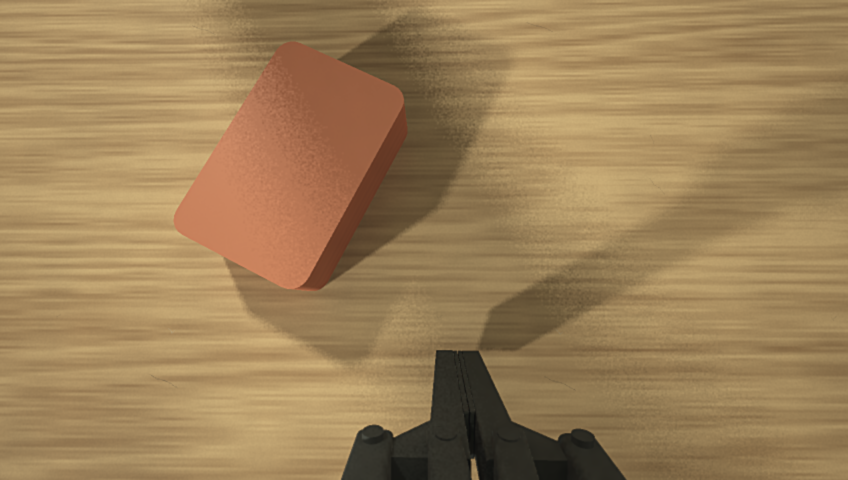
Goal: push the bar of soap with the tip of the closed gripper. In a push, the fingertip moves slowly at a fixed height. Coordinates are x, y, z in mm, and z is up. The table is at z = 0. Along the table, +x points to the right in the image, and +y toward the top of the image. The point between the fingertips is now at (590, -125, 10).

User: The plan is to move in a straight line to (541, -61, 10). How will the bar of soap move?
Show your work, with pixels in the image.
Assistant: The push goes from (457, 366) to (327, 194).
In the image, it goes mostly up.
The center of mass is at (302, 169).
The push's line passes through the center of mass.
Pushing up, through the center of mass, slides it with almost no turn.
Answer: It slides along with almost no turn.
